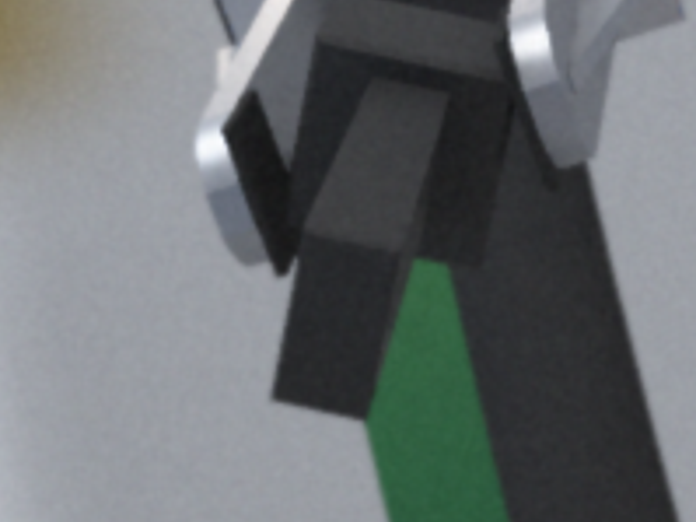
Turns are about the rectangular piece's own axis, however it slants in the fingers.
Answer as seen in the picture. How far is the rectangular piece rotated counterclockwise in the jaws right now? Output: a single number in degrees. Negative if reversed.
-31
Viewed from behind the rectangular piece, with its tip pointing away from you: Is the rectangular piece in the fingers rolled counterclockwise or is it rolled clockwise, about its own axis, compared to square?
Counterclockwise
